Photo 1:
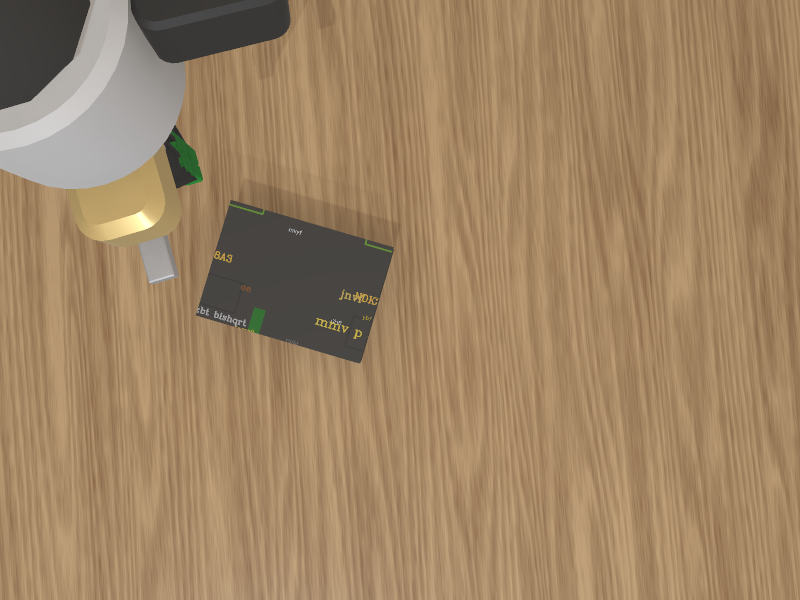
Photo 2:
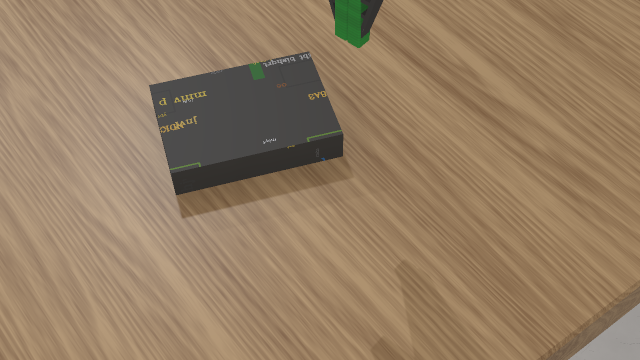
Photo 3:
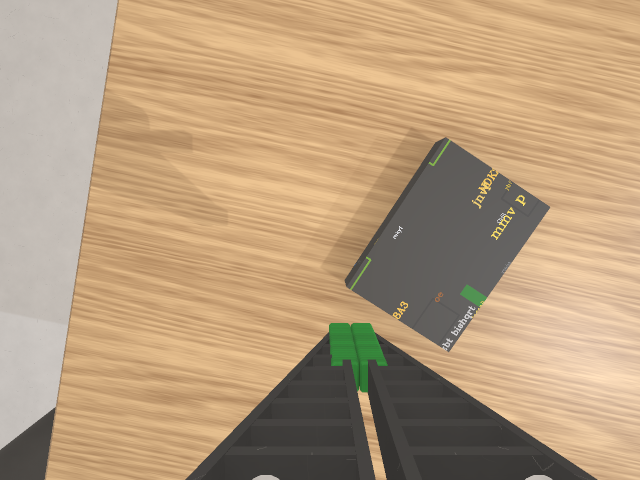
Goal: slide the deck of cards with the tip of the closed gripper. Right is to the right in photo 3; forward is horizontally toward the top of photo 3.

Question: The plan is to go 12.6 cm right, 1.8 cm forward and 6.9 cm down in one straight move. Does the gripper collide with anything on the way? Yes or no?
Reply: No
